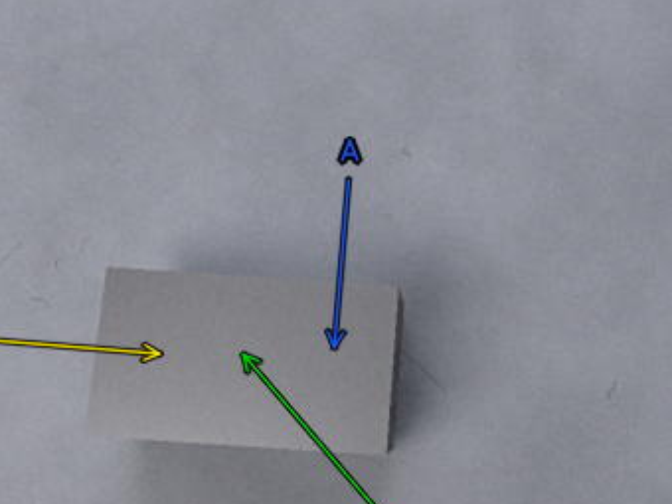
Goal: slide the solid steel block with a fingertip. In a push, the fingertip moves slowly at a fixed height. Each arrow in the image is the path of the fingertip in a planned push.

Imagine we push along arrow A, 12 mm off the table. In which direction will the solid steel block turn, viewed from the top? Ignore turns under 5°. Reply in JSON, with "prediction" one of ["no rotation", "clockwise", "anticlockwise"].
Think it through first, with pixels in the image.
The push goes from (348, 178) to (334, 347).
In the image, it goes mostly down.
The center of mass is at (259, 363). Projected to the push's height, it's at (264, 364).
The push's line passes right of the center of mass.
Pushing down, right of the center of mass, turns it clockwise.
Answer: {"prediction": "clockwise"}
